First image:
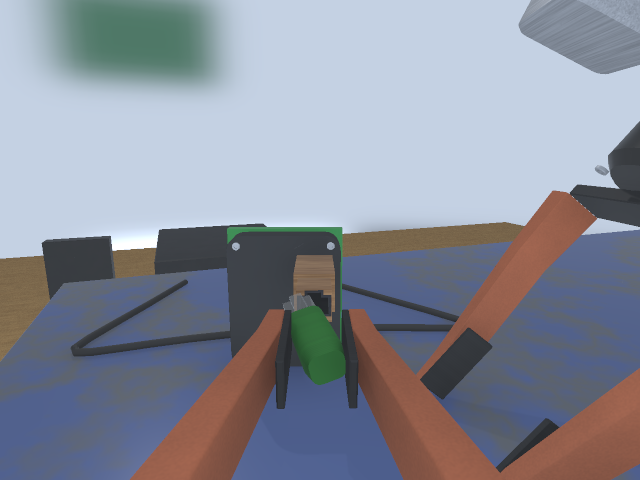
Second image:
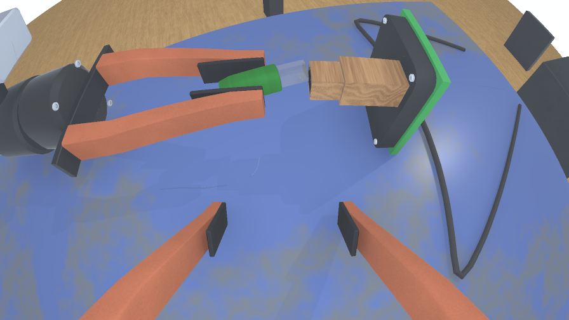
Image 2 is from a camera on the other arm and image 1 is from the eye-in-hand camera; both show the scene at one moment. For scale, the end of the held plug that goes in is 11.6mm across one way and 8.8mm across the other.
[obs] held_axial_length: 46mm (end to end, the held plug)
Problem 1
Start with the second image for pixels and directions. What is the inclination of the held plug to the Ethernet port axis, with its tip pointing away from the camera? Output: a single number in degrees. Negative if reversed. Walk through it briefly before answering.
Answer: If it were straight, the held plug would be seen about 85° from end-on
It's seen about 78° from end-on
Its rear end leans 85 - 78 = 7° towards the camera, so its tip points away from the camera
Answer: 7
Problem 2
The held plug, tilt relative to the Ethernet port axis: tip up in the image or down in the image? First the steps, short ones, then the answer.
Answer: Tip at (305, 70)
30 mm back along its center line: (250, 84)
If it were straight, that would be at (249, 71)
The difference has a component of 12.6 px down in the image
At about 1.85 px/mm, that's 12.6 / 1.85 = 6.8 mm
Its rear end leans asin(6.8 / 30) = 13° that way, so its tip points up in the image
Answer: Up
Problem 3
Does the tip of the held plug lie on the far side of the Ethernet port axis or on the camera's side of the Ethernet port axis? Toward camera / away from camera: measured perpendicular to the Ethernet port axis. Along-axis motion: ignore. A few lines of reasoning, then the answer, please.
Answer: The second image: tip at (305, 70), Ethernet port at (309, 80)
The first image: tip at (297, 305), Ethernet port at (314, 305)
Let g be the gap along the axis, d the offset away from the second image's camera, and s the offset downward in the second image
s ≈ -5.4 mm
In the second image it looks 2.2 mm out along the axis: 0.99 g + 0.11 d = 2.2
In the first image it looks -6.9 mm across the axis (right is positive): -0.69 d + 0.73 s = -6.9
Solving: g = 1.7 mm, d = 4.3 mm
Answer: Far side
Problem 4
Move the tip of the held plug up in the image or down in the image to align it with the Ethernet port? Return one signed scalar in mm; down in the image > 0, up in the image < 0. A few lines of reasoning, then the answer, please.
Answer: Tip at (305, 70), Ethernet port at (309, 80)
Gap along the axis ≈ 1.8 mm
Pushed straight in, it lands at (308, 70)
Its miss has a component of 10.1 px up in the image
Scale that way ≈ 1.86 px/mm
Offset = 10.1 / 1.86 = 5.4 mm
Answer: 5.4
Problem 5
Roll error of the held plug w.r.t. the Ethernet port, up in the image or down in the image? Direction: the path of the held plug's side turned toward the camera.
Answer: Up
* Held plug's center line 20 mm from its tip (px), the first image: (308, 328)
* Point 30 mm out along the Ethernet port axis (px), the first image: (313, 337)
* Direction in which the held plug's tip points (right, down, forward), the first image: [-0.26, -0.27, 0.93]
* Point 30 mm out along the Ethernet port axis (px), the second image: (252, 81)
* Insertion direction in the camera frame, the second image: [1.00, -0.02, 0.00]
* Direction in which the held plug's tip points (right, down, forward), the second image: [0.96, -0.27, 0.05]
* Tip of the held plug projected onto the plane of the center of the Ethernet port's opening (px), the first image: (297, 304)
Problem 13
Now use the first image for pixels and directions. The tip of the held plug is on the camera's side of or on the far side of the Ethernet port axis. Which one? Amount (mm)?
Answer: 0.3 mm to the camera's side
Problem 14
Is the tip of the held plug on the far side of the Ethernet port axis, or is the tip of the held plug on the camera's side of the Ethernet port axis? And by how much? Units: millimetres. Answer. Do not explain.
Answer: 0.3 mm to the camera's side
